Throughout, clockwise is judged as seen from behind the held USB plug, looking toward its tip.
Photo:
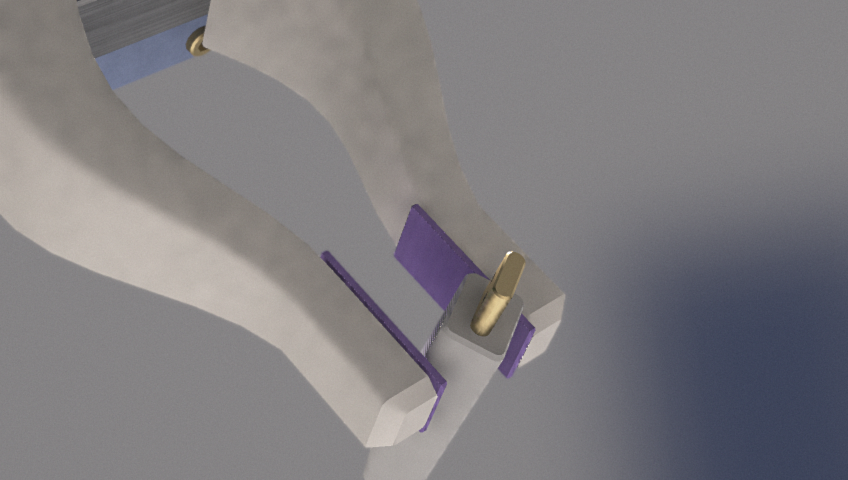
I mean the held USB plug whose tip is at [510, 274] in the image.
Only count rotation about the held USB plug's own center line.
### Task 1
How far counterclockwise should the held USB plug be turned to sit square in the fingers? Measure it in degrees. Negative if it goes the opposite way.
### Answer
29
